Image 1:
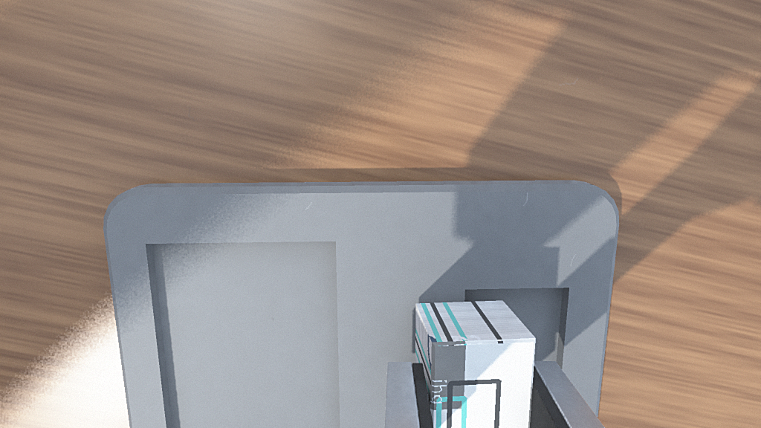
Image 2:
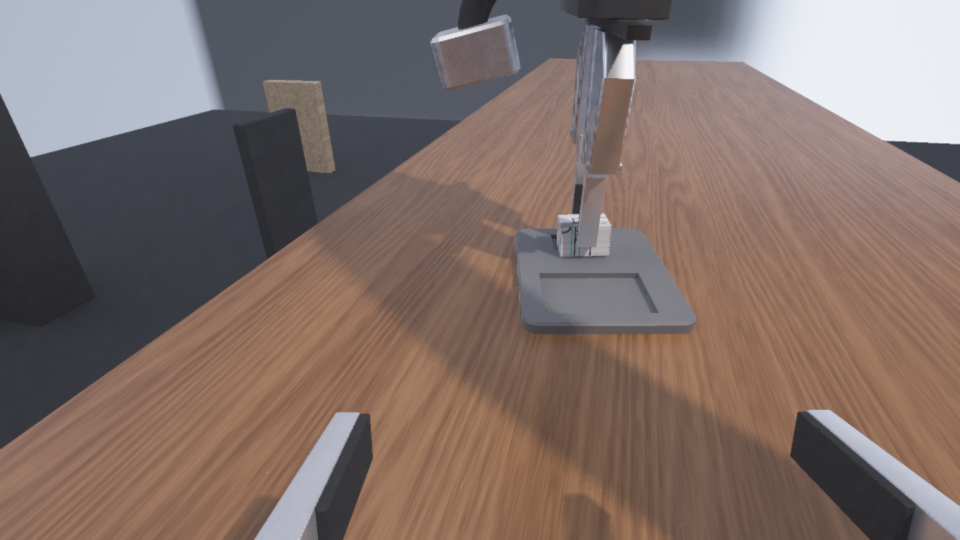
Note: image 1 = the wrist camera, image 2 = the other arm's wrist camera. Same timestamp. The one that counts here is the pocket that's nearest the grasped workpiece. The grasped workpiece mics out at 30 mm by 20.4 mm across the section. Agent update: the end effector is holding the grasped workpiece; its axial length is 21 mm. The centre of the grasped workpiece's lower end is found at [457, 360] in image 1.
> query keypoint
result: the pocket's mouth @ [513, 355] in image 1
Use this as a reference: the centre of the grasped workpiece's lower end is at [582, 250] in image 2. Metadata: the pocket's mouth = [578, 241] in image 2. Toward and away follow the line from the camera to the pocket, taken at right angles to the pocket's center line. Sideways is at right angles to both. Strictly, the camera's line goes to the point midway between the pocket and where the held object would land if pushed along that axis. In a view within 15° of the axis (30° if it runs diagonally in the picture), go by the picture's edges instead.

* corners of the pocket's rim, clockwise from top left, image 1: [465, 289], [569, 287], [557, 416], [459, 419]
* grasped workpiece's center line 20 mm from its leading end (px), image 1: [480, 410]
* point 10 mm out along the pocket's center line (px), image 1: [526, 378]
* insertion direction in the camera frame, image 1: [-0.04, -0.22, 0.97]
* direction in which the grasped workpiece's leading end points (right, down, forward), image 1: [-0.08, -0.20, 0.98]
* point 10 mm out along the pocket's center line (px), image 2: [579, 228]
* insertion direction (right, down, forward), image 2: [0.01, 0.88, 0.48]
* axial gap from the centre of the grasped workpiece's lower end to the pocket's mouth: 0.9 mm
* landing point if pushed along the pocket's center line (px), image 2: [582, 251]
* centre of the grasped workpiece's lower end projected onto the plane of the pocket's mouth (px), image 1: [456, 358]

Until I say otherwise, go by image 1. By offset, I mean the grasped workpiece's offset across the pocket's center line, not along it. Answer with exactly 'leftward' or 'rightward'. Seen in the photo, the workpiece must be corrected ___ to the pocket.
rightward

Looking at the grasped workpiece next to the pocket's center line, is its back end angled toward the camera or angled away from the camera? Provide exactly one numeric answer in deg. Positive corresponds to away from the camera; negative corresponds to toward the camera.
-0.3

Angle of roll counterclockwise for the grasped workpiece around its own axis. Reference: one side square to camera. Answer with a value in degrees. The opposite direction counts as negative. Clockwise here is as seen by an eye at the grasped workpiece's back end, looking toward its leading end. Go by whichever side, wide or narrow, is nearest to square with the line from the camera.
-25.0

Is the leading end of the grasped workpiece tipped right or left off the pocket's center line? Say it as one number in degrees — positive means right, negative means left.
-2.7

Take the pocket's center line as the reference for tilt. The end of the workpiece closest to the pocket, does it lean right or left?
It leans left.

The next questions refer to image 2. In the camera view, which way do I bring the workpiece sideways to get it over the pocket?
To the left
